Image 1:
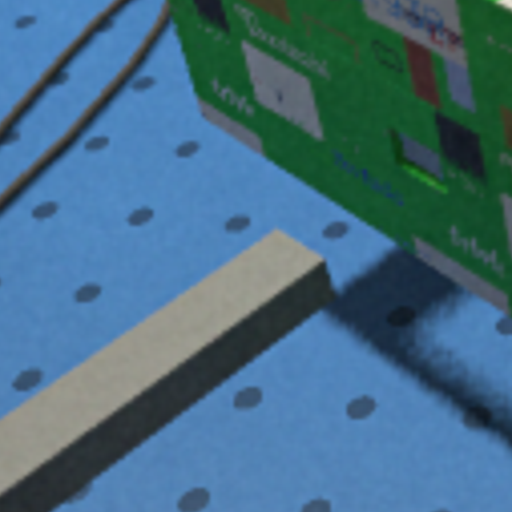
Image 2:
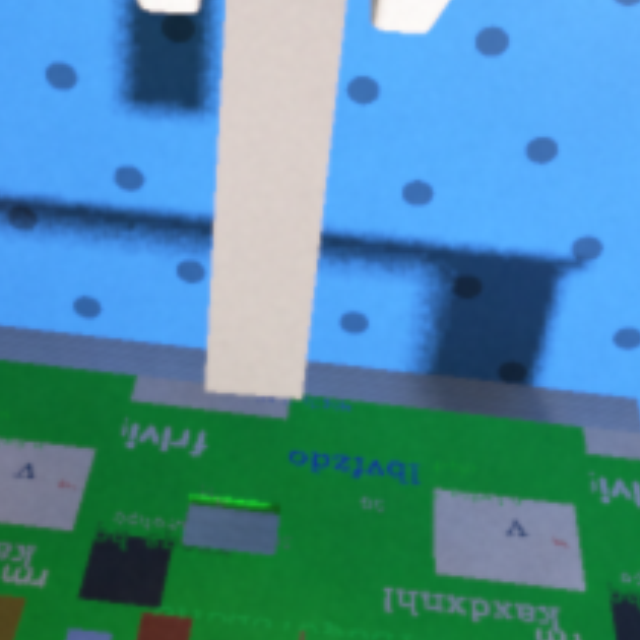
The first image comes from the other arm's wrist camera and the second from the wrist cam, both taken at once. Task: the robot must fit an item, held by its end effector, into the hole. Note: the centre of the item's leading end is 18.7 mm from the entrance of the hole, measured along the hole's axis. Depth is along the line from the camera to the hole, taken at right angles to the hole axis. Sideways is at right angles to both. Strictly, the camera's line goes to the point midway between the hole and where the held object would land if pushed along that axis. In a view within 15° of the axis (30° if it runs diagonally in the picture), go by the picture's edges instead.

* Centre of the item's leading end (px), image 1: (306, 262)
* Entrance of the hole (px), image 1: (417, 159)
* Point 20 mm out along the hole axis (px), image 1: (295, 245)
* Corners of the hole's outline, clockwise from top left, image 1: (388, 125), (438, 155), (446, 194), (396, 163)
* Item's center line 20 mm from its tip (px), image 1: (170, 360)
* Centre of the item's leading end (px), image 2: (255, 372)
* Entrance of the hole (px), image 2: (231, 524)
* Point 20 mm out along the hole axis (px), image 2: (241, 394)
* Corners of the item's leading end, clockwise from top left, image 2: (210, 346), (303, 354), (301, 398), (204, 391)
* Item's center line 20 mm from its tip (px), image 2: (267, 223)
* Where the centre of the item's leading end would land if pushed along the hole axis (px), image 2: (245, 491)
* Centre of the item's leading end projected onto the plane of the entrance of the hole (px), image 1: (417, 183)
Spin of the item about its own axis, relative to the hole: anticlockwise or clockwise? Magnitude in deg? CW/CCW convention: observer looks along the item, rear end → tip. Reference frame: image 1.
Anticlockwise, 3°
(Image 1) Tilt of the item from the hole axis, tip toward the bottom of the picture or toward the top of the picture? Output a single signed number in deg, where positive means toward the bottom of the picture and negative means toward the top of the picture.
0
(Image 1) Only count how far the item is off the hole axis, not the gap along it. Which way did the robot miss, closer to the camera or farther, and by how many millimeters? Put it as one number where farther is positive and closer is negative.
+4.1 mm
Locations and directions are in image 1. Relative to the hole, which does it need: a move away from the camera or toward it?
toward
